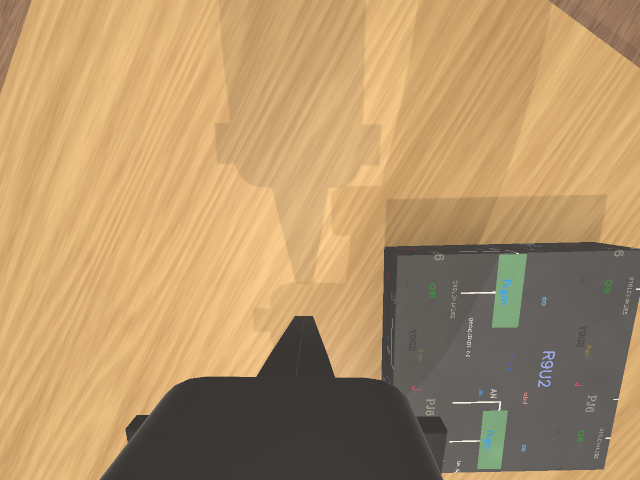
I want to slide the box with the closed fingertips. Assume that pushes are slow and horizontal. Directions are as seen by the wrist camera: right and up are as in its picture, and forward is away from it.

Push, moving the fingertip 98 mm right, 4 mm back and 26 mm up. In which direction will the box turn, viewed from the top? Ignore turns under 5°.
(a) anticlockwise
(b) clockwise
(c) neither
b
